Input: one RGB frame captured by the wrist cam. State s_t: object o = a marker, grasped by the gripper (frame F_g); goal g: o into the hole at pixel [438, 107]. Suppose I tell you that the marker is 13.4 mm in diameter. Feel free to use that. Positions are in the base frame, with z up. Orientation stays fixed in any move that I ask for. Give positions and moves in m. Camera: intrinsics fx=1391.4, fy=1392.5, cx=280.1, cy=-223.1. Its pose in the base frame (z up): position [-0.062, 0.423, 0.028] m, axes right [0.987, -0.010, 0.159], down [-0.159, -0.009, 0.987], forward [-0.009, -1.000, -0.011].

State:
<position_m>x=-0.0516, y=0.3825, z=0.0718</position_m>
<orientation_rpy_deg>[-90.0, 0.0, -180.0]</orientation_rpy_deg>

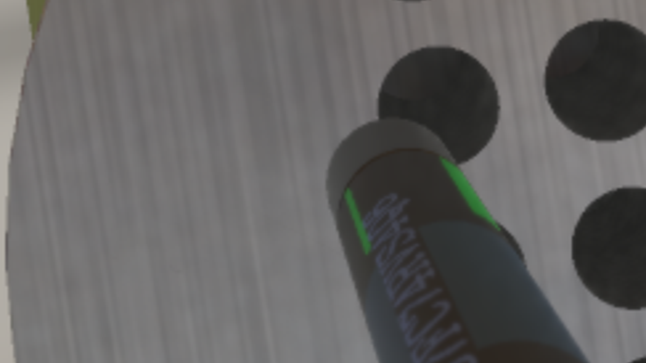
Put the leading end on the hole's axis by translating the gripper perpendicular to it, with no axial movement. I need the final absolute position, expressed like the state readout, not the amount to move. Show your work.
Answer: Now at x=-0.0516, y=0.3825, z=0.0718
Move by x=0.0080, y=0.0000, z=0.0001
x: -0.0516 + 0.0080 = -0.0436
y: 0.3825 + 0.0000 = 0.3825
z: 0.0718 + 0.0001 = 0.0719
Final answer: x=-0.0436, y=0.3825, z=0.0719

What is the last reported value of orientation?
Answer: [-90.0, 0.0, -180.0]
